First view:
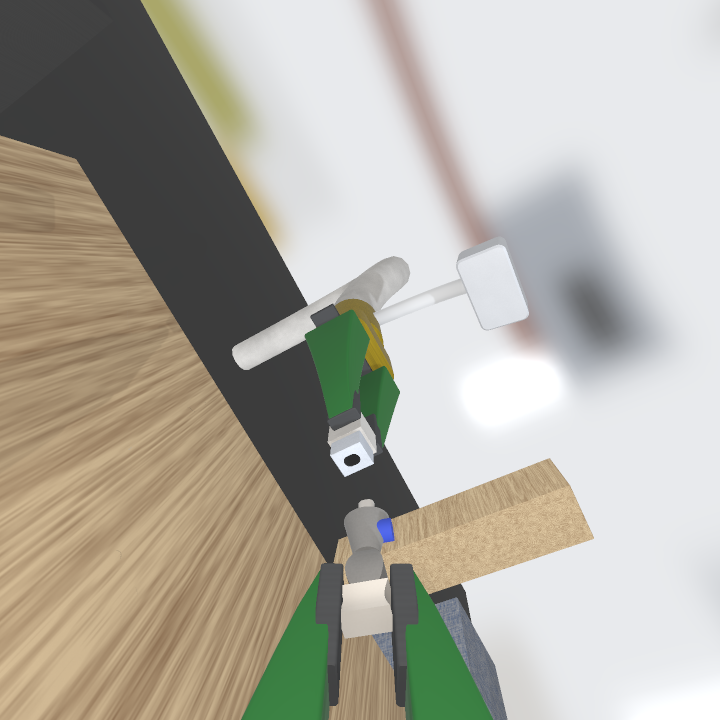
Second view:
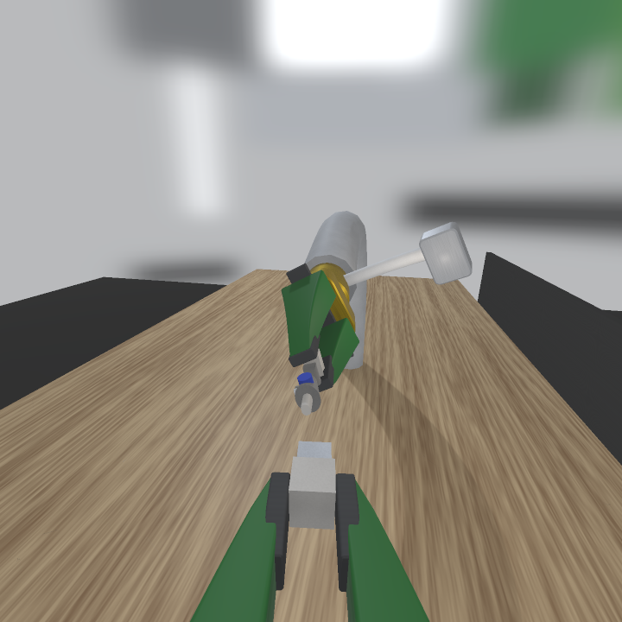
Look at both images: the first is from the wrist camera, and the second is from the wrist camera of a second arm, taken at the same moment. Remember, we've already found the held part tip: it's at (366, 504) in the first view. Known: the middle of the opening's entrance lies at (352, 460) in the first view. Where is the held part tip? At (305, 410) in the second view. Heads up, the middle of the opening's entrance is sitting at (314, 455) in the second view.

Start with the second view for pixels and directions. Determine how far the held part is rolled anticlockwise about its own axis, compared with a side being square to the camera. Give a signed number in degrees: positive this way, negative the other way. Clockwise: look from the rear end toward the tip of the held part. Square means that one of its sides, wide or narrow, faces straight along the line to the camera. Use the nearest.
-23.4
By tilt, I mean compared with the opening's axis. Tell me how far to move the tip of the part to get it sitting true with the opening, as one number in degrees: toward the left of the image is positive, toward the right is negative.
-2.5°
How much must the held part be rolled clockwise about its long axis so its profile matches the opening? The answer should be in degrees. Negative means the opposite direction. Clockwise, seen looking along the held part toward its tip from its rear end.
-15.5
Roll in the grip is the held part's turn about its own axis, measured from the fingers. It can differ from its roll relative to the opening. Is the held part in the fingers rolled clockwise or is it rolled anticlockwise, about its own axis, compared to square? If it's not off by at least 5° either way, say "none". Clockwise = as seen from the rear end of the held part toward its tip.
anticlockwise
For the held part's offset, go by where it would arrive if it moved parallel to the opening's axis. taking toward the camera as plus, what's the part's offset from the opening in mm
+4.0 mm
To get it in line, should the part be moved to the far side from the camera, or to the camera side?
To the far side from the camera, 4.0 mm.
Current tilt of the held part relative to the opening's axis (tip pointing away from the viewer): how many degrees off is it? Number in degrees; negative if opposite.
0.2
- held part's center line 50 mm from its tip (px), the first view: (366, 609)
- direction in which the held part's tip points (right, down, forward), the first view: [0.01, -0.33, 0.94]
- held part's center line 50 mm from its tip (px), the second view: (313, 363)
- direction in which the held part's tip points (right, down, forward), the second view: [-0.10, 0.36, -0.93]
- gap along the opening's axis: 27.7 mm
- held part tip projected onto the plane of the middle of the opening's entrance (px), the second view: (301, 447)
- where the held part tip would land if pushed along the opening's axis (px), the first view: (365, 465)
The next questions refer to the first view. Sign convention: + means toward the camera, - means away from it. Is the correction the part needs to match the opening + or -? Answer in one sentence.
The correction is +.
